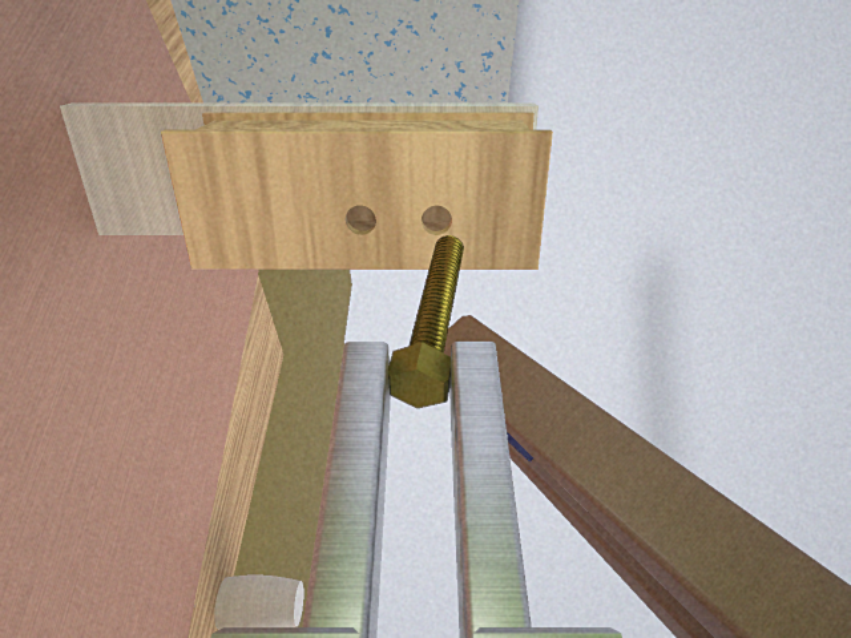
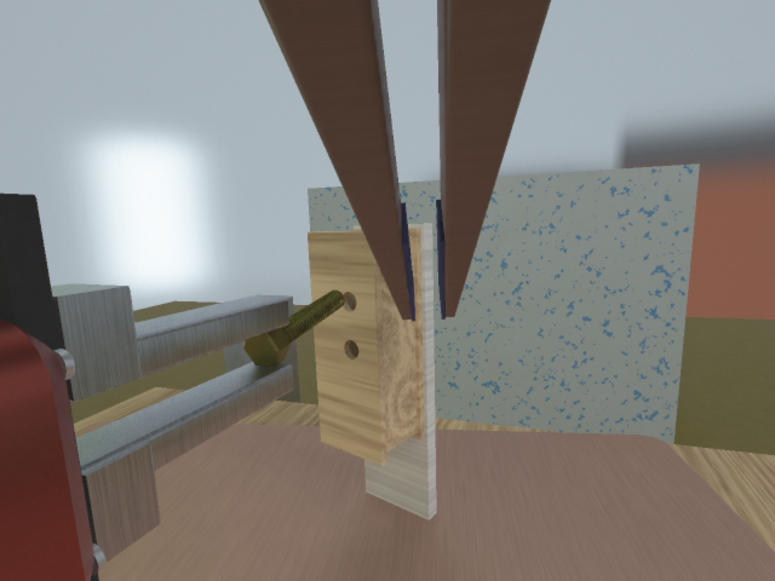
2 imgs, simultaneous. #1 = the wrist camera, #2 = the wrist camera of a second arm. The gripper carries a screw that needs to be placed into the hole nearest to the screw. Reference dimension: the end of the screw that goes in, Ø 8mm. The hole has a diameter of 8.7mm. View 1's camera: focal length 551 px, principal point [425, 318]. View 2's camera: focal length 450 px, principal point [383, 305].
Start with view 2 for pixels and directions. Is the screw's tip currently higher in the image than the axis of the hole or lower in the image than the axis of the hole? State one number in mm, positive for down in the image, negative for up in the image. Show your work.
Leading end at [336, 298], hole at [349, 301]
Gap along the axis ≈ 10.9 mm
Pushed straight in, it lands at [354, 294]
Its miss has a component of 5.7 px up in the image
Scale that way ≈ 2.33 px/mm
Offset = 5.7 / 2.33 = 2.4 mm
Answer: -2.4

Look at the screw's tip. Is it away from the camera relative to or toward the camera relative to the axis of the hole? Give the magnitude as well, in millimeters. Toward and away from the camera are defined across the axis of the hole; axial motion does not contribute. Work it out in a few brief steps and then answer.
View 2: leading end at [336, 298], hole at [349, 301]
View 1: leading end at [449, 246], hole at [436, 220]
Let g be the gap along the axis, d the offset away from view 2's camera, and s the offset downward in view 2
s ≈ -2.5 mm
In view 2 it looks 4.5 mm out along the axis: 0.7 g + 0.72 d + 0.01 s = 4.5
In view 1 it looks 7.0 mm out along the axis: 0.32 g - 0.93 d + 0.2 s = 7.0
Solving: g = 10.9 mm, d = -4.3 mm
Answer: toward, 4.3 mm

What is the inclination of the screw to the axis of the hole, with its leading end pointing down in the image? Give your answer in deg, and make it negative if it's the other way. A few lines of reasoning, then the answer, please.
Leading end at [336, 298]
30 mm back along its center line: [295, 326]
If it were straight, that would be at [277, 311]
The difference has a component of 17.9 px down in the image
At about 2.83 px/mm, that's 17.9 / 2.83 = 6.3 mm
Its back end leans asin(6.3 / 30) = 12° that way, so its leading end points up in the image
Answer: -12

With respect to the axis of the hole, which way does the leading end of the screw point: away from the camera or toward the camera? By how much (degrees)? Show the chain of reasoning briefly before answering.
If it were straight, the screw would be seen about 46° from end-on
It's seen about 35° from end-on
Its back end leans 46 - 35 = 11° toward the camera, so its leading end points away from the camera
Answer: away, 11°

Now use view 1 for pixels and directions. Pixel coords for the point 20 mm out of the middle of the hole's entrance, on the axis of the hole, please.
[437, 246]

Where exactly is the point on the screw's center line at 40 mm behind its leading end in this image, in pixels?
[424, 354]

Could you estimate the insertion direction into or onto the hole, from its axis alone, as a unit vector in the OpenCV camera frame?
[0.01, -0.48, 0.88]

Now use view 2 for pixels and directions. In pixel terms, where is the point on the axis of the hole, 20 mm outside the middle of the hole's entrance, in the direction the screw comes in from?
[314, 310]

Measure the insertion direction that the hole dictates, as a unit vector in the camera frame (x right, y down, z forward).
[0.62, -0.17, 0.77]

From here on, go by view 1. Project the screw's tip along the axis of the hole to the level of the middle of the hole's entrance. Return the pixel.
[448, 232]

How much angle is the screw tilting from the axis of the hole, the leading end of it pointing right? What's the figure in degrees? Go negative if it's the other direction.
10
